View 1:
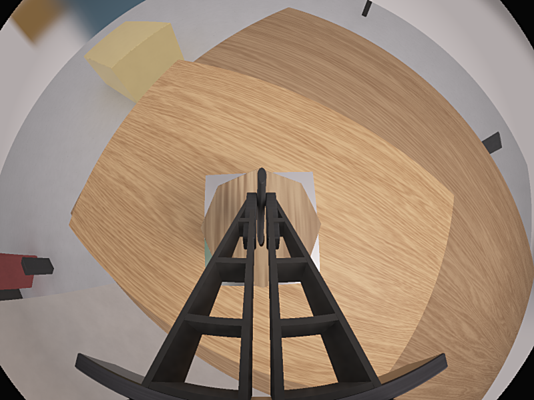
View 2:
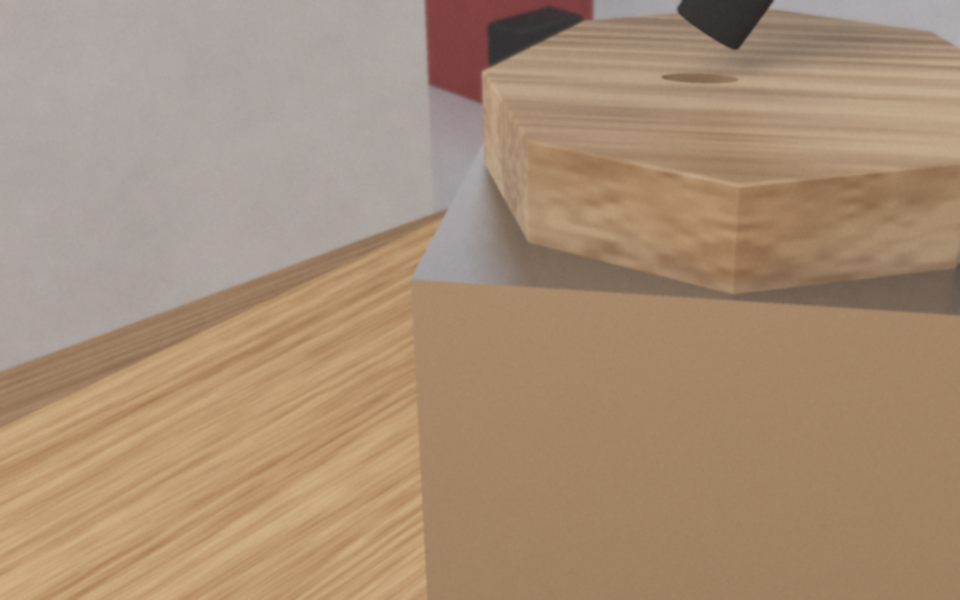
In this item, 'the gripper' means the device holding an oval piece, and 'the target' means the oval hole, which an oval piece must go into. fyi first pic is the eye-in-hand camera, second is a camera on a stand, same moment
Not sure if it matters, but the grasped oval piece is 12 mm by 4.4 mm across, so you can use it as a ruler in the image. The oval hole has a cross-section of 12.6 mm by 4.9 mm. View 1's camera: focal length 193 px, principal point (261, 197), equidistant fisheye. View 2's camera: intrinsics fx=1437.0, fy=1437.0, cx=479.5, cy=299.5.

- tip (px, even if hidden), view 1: (260, 236)
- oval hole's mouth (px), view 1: (261, 237)
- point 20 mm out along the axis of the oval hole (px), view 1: (261, 237)
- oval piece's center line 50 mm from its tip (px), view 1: (261, 178)
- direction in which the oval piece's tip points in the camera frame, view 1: [-0.02, 0.70, 0.71]
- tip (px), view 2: (706, 30)
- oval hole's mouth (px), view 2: (699, 78)
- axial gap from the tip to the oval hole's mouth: 8 mm
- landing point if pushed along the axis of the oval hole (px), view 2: (704, 77)
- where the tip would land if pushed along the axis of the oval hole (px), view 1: (260, 237)
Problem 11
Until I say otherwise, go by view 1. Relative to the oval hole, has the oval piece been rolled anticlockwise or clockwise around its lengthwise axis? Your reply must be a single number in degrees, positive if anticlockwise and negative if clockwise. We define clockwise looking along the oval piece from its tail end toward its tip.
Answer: -2
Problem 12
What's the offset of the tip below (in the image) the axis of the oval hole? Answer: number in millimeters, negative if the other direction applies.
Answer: -1
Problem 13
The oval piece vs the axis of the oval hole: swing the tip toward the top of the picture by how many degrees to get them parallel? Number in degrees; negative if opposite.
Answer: 32
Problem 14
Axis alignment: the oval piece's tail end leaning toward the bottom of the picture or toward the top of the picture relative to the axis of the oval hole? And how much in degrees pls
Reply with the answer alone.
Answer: up, 32°
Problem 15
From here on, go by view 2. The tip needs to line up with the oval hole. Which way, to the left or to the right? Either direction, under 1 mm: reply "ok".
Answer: ok
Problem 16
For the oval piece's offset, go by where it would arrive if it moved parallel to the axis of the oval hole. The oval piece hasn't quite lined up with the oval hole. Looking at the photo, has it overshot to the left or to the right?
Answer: It has overshot to the right.
